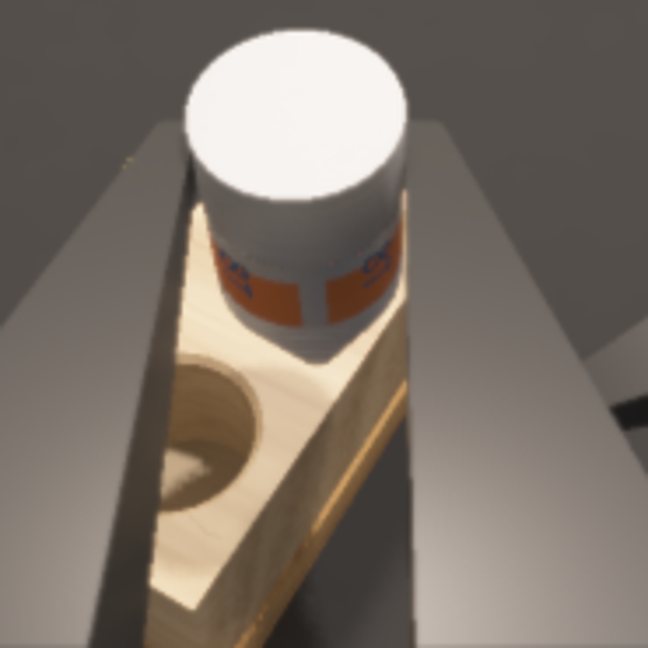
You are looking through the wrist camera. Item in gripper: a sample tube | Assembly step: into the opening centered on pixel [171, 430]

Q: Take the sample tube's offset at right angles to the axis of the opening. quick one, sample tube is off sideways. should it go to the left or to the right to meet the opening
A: to the left
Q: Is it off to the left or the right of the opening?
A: right
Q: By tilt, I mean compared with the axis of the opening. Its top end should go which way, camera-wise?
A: Away from the camera.
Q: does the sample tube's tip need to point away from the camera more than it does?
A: no
